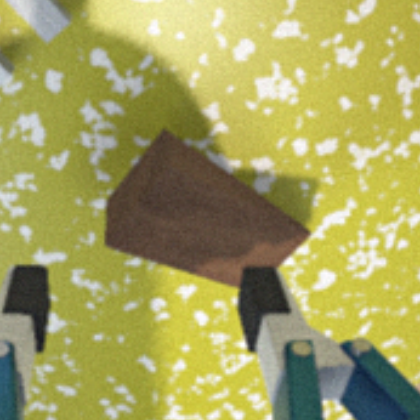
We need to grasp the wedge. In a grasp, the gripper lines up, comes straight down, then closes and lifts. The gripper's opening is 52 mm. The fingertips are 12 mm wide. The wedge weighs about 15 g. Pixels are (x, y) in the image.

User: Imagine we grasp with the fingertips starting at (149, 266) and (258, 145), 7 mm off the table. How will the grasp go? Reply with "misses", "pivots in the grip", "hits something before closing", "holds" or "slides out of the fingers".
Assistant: holds
